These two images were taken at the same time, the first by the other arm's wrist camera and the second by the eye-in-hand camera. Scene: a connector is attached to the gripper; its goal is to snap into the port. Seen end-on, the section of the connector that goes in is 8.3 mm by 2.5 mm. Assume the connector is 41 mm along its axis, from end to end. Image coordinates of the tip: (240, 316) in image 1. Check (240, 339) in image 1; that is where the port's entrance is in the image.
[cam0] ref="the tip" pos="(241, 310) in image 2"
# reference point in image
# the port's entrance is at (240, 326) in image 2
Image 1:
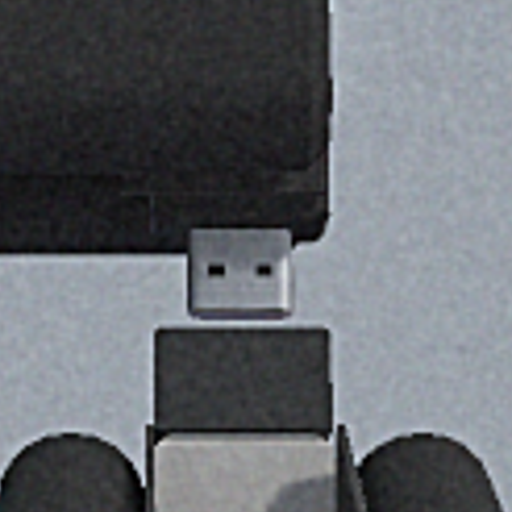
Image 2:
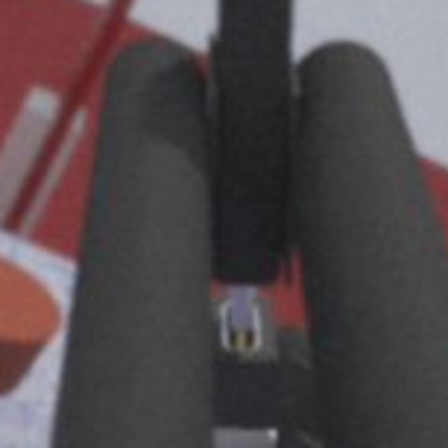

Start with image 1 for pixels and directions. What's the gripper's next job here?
It's lined up and straight, so push it straight in.
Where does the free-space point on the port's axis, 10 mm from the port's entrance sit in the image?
(238, 217)
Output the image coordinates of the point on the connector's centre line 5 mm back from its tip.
(239, 255)
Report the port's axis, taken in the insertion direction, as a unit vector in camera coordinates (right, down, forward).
[0.00, 0.96, -0.29]
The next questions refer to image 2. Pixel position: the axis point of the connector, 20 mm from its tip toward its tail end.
(248, 140)
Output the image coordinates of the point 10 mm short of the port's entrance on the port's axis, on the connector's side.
(243, 243)
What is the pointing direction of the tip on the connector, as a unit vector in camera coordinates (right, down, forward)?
[-0.03, 0.95, 0.30]
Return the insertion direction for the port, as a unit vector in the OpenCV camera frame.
[-0.03, 0.95, 0.30]
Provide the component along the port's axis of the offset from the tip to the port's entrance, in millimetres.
1.9
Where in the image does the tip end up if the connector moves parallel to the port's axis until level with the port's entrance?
(240, 326)
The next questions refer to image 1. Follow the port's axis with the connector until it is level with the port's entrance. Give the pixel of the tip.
(240, 339)
